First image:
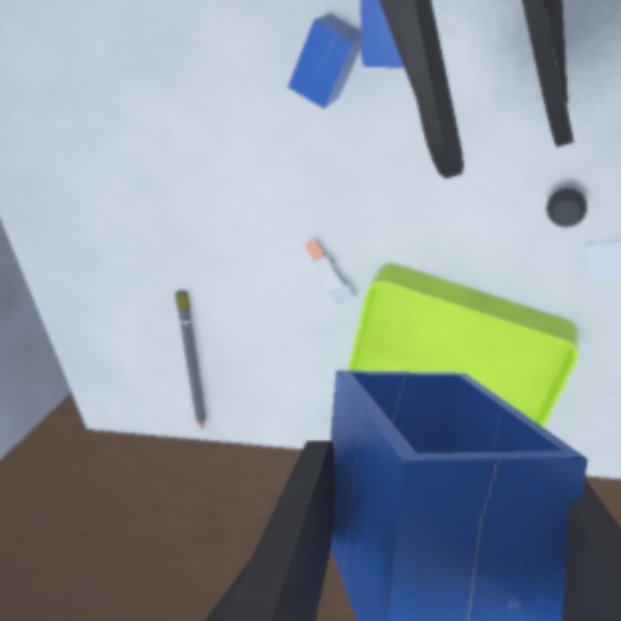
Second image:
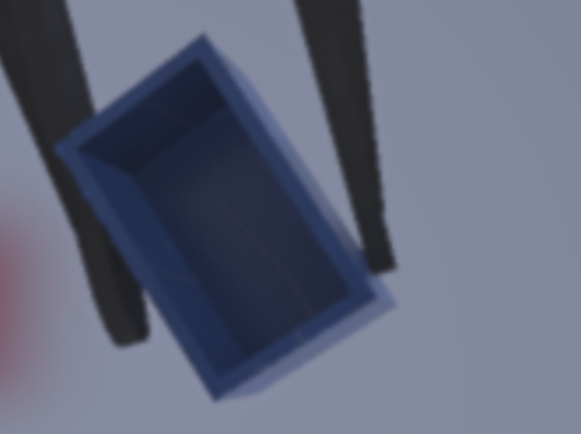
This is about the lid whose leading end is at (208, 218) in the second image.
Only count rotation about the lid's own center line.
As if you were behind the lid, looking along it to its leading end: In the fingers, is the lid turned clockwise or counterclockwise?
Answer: clockwise

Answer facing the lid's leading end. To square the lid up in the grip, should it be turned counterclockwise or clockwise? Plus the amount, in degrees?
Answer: clockwise, 17°

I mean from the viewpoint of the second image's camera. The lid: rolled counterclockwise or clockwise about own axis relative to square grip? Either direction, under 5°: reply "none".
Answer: counterclockwise
